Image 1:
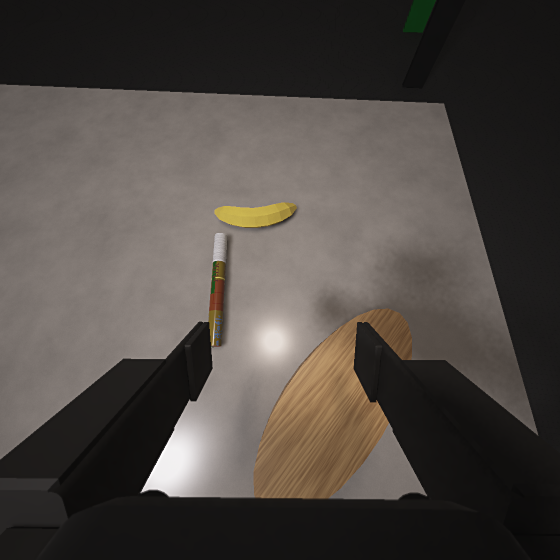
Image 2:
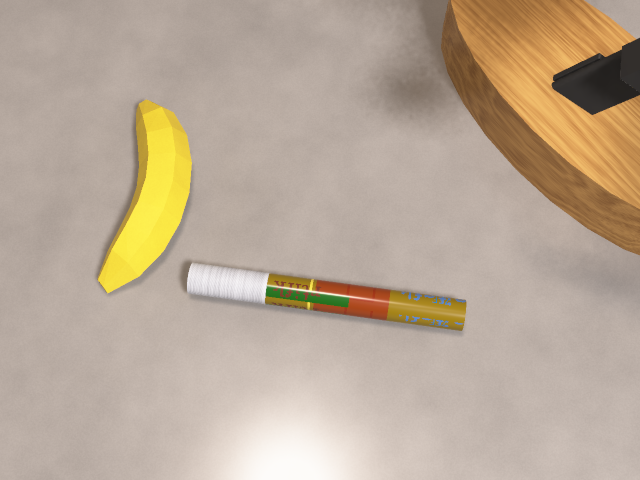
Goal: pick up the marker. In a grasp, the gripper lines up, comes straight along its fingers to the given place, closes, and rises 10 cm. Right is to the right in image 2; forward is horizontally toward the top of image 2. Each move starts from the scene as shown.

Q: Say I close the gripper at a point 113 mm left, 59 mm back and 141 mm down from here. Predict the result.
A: It's held firmly, and lifts cleanly.

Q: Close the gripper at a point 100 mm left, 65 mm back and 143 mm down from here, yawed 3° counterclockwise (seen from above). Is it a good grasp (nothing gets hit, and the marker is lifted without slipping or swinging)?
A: Yes

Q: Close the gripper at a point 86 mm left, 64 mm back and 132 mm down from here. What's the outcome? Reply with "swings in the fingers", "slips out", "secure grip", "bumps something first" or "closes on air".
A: slips out

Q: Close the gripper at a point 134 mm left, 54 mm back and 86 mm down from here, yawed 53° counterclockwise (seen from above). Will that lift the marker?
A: No.

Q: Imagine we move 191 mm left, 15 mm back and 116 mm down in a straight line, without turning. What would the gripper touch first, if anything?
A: Nothing

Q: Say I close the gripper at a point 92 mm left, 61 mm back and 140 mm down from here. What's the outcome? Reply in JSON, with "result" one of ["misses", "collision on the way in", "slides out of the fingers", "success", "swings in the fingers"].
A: {"result": "success"}
